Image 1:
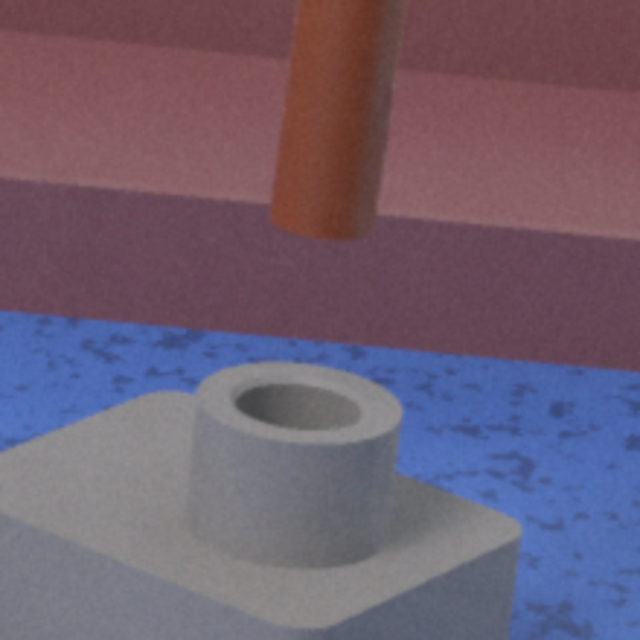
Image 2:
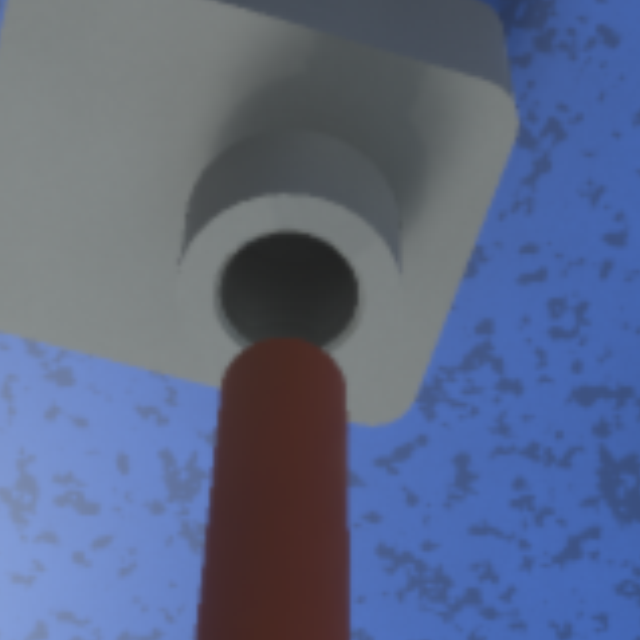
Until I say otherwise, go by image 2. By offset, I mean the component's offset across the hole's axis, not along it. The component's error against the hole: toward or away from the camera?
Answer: Toward
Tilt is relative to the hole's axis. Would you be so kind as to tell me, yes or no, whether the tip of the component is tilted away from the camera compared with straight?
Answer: Yes
